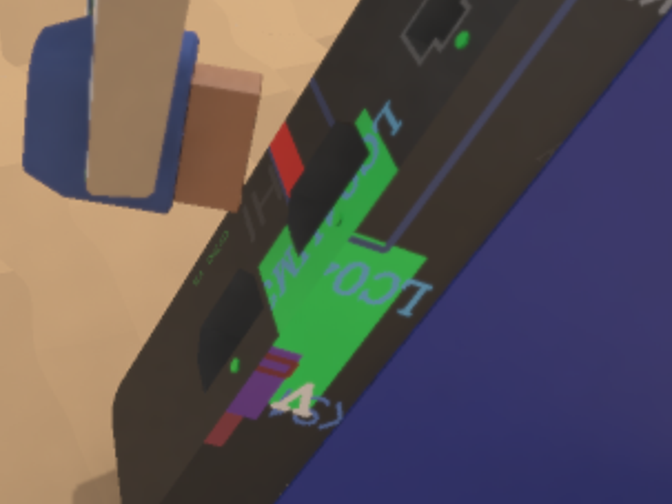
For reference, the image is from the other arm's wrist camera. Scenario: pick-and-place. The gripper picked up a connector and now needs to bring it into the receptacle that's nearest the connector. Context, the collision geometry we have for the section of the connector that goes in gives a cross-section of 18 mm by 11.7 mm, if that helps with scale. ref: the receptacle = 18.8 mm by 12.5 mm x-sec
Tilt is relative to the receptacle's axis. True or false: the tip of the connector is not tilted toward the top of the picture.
False
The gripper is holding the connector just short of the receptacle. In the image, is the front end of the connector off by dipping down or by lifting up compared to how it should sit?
up
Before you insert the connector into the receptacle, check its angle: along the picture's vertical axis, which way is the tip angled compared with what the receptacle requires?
Up
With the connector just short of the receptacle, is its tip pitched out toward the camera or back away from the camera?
Out toward the camera
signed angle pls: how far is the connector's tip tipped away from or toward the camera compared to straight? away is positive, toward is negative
-22°
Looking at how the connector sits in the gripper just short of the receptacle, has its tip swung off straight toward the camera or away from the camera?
Its tip has swung 22° toward the camera.
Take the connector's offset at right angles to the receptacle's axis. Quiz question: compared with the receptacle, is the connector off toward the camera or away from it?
Away from it
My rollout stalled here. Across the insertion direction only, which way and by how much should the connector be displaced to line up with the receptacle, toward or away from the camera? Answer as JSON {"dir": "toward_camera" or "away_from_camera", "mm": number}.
{"dir": "toward_camera", "mm": 2.6}
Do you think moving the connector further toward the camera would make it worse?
No
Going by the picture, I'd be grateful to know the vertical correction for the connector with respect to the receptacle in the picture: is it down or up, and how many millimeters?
Down, 2.5 mm
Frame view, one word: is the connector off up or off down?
up
